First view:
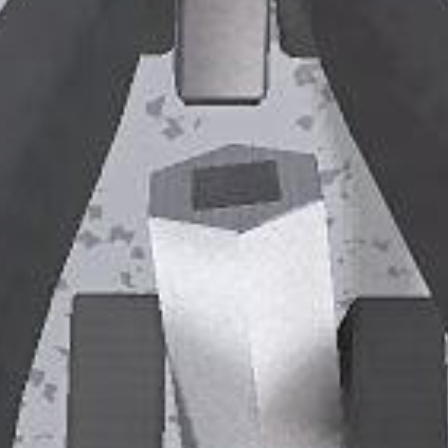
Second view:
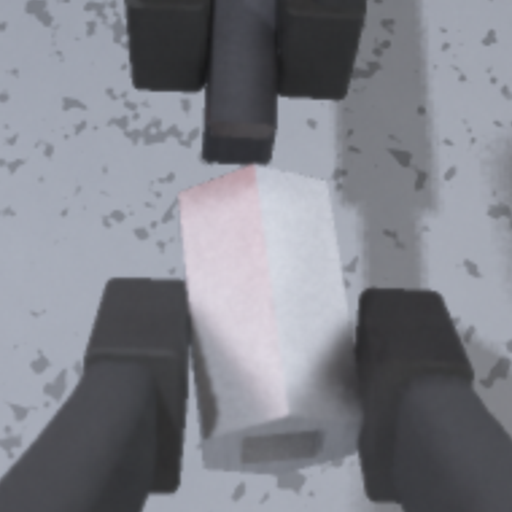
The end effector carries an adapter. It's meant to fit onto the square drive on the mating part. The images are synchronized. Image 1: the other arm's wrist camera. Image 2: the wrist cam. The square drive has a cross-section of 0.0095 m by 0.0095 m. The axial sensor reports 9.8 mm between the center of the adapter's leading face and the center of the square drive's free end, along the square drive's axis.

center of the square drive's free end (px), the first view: (218, 92)
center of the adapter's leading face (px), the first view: (234, 184)
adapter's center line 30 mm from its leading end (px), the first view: (260, 410)
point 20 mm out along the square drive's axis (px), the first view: (213, 257)
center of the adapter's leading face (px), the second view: (250, 206)
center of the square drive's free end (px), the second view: (238, 151)
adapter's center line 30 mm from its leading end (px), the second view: (279, 425)
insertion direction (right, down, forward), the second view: [0.03, -0.93, 0.37]
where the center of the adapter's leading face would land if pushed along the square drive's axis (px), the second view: (252, 142)
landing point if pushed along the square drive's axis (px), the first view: (237, 101)
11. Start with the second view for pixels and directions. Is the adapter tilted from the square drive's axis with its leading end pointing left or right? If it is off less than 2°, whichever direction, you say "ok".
left
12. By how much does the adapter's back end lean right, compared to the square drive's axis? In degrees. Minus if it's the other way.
8
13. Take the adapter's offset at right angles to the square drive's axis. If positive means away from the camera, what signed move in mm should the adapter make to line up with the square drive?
+2.2 mm
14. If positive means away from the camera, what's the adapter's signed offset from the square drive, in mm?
-2.2 mm
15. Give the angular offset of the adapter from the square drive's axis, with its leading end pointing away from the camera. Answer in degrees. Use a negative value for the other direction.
-1
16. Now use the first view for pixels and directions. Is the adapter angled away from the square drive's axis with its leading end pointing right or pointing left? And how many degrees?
left, 8°
